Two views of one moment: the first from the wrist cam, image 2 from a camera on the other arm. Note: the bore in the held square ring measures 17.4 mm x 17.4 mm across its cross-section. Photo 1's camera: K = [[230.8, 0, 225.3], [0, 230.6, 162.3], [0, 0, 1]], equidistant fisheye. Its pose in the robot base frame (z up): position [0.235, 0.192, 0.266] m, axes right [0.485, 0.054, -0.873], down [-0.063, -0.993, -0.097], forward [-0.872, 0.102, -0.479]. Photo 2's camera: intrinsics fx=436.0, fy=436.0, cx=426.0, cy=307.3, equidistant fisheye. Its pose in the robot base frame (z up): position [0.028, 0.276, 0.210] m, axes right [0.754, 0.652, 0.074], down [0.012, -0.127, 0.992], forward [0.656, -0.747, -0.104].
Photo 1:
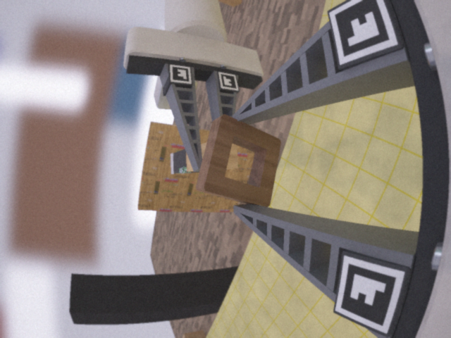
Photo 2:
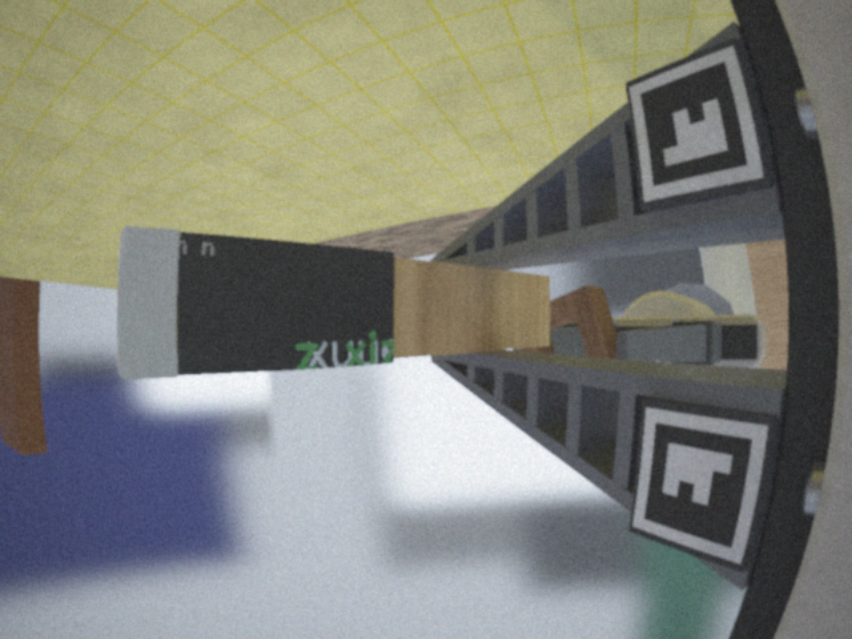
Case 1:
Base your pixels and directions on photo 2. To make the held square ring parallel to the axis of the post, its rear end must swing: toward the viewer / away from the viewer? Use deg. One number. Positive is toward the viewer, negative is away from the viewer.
-2

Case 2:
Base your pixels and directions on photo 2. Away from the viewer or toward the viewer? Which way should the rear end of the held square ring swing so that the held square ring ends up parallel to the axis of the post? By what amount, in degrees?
2° away

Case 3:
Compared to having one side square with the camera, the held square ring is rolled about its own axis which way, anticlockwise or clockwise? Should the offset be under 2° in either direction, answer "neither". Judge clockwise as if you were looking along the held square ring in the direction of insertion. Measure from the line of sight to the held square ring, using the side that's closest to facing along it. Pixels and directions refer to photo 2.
Clockwise

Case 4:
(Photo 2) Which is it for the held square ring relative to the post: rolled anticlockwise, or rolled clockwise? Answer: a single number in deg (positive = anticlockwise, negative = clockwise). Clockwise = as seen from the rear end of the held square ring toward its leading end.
-18

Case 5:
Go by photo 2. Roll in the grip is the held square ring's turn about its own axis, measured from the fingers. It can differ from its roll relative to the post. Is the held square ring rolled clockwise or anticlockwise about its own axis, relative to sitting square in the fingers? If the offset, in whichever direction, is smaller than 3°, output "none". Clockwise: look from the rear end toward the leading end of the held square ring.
Clockwise

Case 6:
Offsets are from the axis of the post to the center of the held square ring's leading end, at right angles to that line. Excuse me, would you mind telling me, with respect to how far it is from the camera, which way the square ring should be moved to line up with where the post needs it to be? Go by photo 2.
Nearer the camera
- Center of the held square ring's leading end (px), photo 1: (235, 164)
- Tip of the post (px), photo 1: (225, 154)
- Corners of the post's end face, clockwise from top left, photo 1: (212, 140), (236, 141), (238, 168), (213, 169)
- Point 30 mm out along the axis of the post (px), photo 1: (255, 148)
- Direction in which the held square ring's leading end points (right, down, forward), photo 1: [-0.46, 0.10, 0.88]
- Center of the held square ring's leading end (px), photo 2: (560, 349)
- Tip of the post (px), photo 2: (522, 311)
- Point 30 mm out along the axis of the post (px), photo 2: (579, 312)
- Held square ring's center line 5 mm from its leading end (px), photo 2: (568, 348)
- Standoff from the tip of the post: 30.3 mm
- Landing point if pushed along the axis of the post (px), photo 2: (500, 356)
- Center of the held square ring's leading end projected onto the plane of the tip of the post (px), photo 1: (207, 167)
